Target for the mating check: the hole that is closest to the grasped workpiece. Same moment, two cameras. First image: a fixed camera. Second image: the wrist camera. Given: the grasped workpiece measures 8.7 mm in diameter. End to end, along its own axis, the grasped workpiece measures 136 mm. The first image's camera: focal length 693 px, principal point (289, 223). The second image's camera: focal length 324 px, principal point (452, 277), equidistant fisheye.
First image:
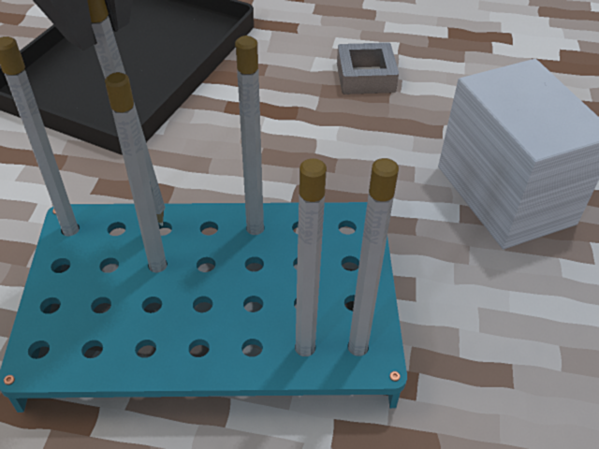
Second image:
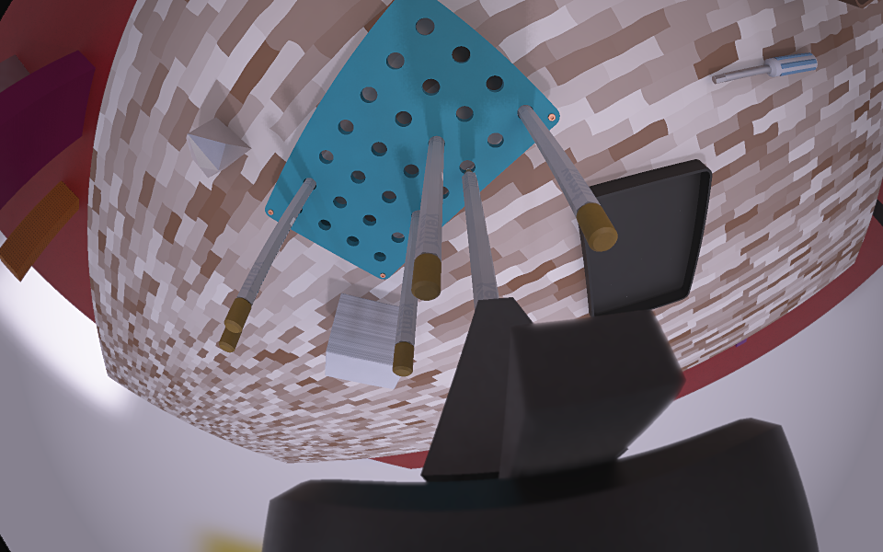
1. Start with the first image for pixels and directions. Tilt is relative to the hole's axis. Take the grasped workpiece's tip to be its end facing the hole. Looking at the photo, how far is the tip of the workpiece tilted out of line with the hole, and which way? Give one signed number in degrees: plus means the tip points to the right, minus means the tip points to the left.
3.9°
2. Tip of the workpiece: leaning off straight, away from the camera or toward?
Away
